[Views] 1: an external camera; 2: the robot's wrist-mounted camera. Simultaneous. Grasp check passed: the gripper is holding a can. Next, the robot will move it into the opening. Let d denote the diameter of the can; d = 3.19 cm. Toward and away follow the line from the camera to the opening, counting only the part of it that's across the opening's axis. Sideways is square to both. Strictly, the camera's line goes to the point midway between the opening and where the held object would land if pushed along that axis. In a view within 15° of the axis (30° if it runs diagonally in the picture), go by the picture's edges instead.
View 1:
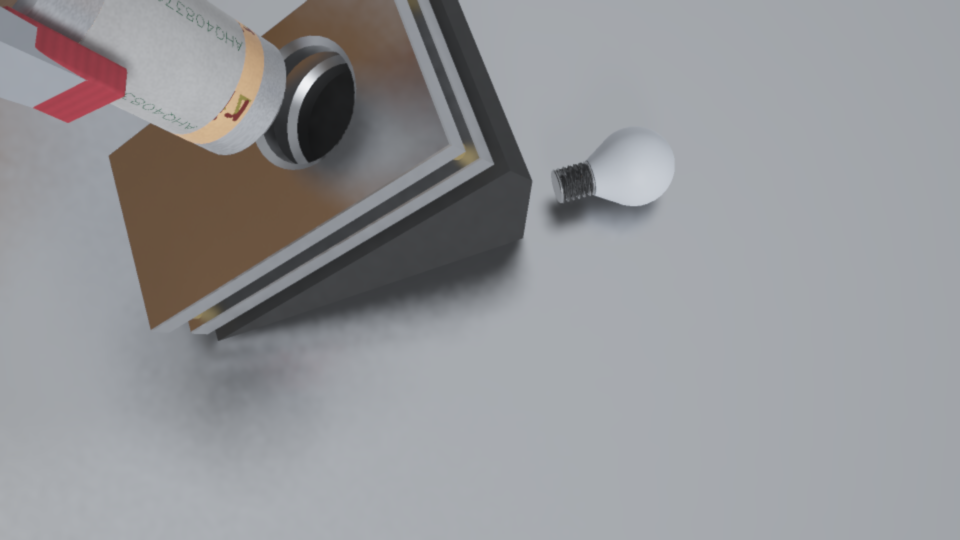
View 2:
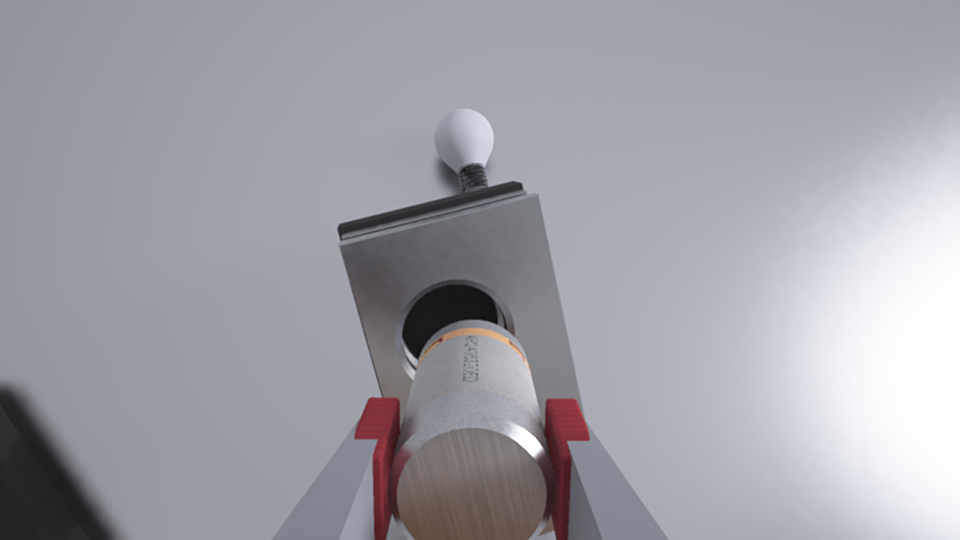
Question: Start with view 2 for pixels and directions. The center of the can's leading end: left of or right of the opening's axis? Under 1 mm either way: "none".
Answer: none

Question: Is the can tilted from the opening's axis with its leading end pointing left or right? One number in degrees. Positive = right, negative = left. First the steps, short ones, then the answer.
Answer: Leading end at [473, 370]
50 mm back along its center line: [472, 458]
If it were straight, that would be at [510, 454]
The difference has a component of 36.3 px left
At about 4.79 px/mm, that's 36.3 / 4.79 = 7.6 mm
Its tail end leans asin(7.6 / 50) = 9° that way, so its leading end points right
So: 9

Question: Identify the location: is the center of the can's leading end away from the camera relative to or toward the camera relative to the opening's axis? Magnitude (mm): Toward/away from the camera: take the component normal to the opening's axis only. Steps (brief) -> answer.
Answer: View 2: leading end at [473, 370], opening at [456, 338]
View 1: leading end at [245, 100], opening at [301, 102]
Let g be the gap along the axis, d the offset away from view 2's camera, and s the offset to the right in view 2
s ≈ 0.6 mm
In view 2 it looks 10.6 mm out along the axis: 0.32 g + 0.95 d = 10.6
In view 1 it looks 13.4 mm out along the axis: 0.7 g + 0.38 d - 0.6 s = 13.4
Solving: g = 16.6 mm, d = 5.6 mm
So: away, 5.6 mm

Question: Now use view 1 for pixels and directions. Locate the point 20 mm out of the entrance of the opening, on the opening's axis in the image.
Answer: [249, 81]

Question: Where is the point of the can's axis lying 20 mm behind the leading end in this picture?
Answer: [184, 65]

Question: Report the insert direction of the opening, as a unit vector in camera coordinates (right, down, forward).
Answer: [0.49, 0.09, 0.87]

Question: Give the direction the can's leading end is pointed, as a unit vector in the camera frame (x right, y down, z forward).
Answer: [0.52, 0.25, 0.82]

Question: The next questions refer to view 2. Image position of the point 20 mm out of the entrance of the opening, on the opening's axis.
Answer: [465, 359]

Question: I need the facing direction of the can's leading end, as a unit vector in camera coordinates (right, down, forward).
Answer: [-0.01, -0.20, 0.98]

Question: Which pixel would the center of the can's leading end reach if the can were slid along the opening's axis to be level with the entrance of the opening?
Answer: [464, 352]

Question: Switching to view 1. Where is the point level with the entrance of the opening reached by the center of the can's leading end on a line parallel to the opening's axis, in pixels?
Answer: [289, 116]
